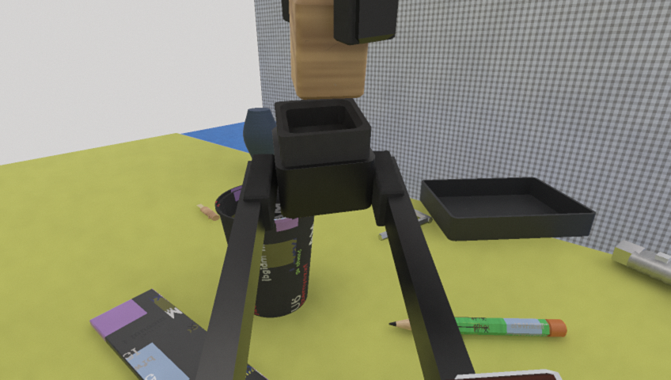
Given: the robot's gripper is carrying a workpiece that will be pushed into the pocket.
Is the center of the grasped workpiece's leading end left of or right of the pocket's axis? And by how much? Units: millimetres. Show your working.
Leading end at (325, 88), pocket at (319, 114)
Gap along the axis ≈ 7.0 mm
Pushed straight in, it lands at (326, 114)
Its miss has a component of 6.7 px right
Scale that way ≈ 3.71 px/mm
Offset = 6.7 / 3.71 = 1.8 mm
So: Right, 1.8 mm

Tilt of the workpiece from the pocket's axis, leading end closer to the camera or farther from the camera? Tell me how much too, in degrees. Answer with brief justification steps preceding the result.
If it were straight, the workpiece would be seen about 71° from end-on
It's seen about 71° from end-on
Its tail end leans 71 - 71 = 0°
So: 0°

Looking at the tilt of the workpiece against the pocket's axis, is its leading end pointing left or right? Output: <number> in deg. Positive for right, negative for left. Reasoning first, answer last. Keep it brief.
Leading end at (325, 88)
10 mm back along its center line: (326, 47)
If it were straight, that would be at (325, 48)
The difference has a component of 1.7 px right
At about 4.13 px/mm, that's 1.7 / 4.13 = 0.4 mm
Its tail end leans asin(0.4 / 10) = 2° that way, so its leading end points left
So: -2

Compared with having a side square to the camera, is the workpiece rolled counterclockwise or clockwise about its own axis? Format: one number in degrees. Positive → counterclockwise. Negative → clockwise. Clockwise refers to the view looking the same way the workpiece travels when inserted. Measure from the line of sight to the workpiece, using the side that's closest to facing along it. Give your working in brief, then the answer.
Across its leading end, its midline runs from (297, 89) to (353, 87)
Square to the camera, that would run from (297, 87) to (353, 89)
So it's rolled about 11° counterclockwise
So: 11
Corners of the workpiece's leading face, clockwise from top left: (294, 80), (346, 79), (360, 97), (301, 99)
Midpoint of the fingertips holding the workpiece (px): (333, 28)
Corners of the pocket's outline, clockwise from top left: (284, 104), (344, 100), (358, 125), (289, 131)
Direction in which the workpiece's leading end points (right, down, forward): [-0.04, 0.82, 0.57]
